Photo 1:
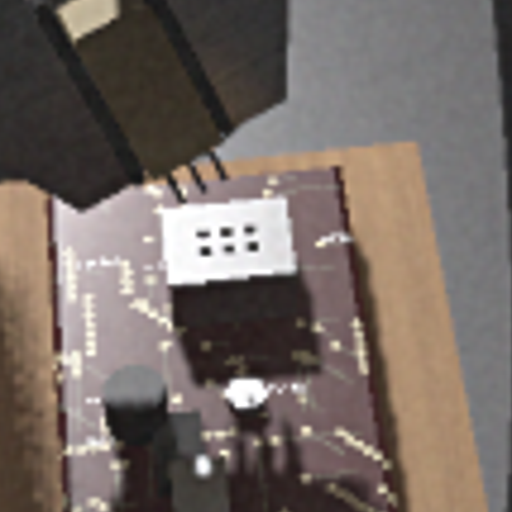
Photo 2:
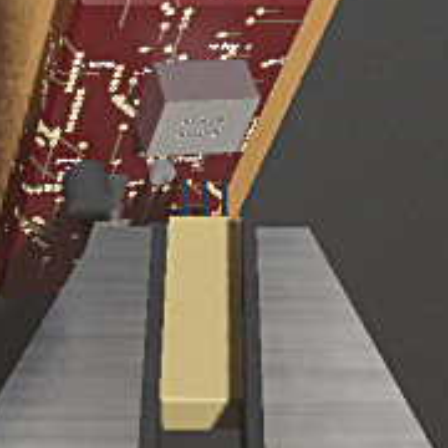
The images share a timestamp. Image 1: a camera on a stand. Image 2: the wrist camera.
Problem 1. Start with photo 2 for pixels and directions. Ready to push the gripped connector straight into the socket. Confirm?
No. Swing the gripped connector's rear end 16 degrees right and 8 degrees away from the camera, pivoting on its leading end. Twist it 15 degrees clockwise, as seen from its rear end. Shift the gripped connector 2.4 mm right and 0.9 mm away from the camera. Then slide it straight in.
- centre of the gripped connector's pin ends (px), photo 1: (200, 183)
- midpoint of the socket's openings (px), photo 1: (227, 240)
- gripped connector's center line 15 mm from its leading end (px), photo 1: (149, 92)
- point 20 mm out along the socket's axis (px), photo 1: (218, 108)
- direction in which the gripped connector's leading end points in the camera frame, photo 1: [0.31, 0.73, 0.61]
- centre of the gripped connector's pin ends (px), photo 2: (204, 189)
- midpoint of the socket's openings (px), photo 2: (202, 127)
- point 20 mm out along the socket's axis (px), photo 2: (248, 258)
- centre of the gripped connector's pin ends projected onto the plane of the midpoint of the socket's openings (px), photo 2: (185, 130)
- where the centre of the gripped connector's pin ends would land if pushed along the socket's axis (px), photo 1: (204, 244)

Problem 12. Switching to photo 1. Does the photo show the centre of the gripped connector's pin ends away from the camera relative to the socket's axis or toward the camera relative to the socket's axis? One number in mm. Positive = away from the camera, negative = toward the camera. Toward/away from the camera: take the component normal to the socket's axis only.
-0.4

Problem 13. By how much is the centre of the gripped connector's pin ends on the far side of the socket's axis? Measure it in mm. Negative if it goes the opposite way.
-0.4

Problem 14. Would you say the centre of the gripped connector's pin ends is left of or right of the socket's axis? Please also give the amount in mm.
left, 2.5 mm
